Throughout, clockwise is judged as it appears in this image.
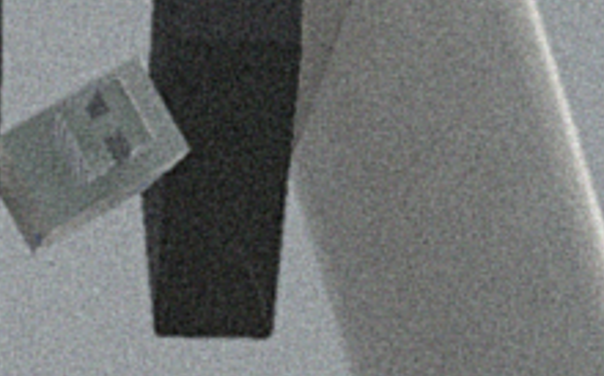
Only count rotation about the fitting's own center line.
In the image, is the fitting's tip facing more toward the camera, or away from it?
toward

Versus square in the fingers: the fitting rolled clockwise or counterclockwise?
counterclockwise
